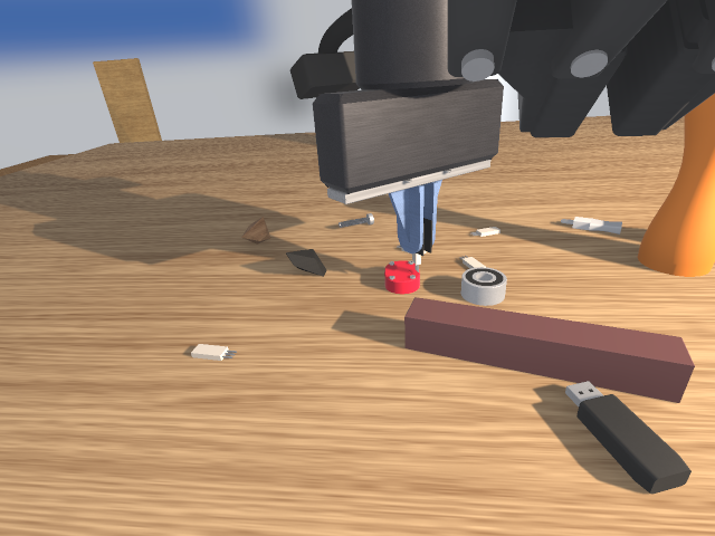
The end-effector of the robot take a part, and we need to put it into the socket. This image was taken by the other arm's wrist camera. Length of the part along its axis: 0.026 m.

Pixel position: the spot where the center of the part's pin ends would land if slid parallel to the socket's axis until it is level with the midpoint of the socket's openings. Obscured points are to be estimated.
[417, 272]

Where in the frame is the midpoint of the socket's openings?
[409, 272]

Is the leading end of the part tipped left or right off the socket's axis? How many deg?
right, 2 degrees

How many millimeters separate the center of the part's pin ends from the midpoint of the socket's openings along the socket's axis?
2 mm

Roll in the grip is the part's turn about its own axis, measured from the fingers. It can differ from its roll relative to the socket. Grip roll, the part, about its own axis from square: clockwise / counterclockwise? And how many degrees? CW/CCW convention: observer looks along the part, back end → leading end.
Can't tell exactly from this view: probably between 35 degrees clockwise and 29 degrees counterclockwise. A closer look or another angle would help.

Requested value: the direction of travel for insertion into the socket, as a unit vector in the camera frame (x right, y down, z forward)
[0.07, 0.88, 0.46]

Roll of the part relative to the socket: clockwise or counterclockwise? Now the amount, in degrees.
Unclear from this view: somewhere between 6 degrees clockwise and 58 degrees counterclockwise. I'd look again from closer, or from another side.

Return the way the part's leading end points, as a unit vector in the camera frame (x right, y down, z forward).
[0.09, 0.92, 0.37]

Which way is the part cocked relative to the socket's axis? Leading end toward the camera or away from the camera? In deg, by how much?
Unclear from this view: somewhere between 17 degrees toward and 14 degrees away. I'd look again from closer, or from another side.

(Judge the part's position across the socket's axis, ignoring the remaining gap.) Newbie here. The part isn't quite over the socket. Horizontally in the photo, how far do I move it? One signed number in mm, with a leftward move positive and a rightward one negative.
+5 mm

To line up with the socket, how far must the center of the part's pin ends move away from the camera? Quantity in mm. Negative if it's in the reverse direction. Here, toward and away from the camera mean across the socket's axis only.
+1

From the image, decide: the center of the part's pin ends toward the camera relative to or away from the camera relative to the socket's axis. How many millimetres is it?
toward, 1 mm

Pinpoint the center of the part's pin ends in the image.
[417, 270]

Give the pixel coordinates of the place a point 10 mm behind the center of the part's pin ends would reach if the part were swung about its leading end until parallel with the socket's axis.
[417, 258]
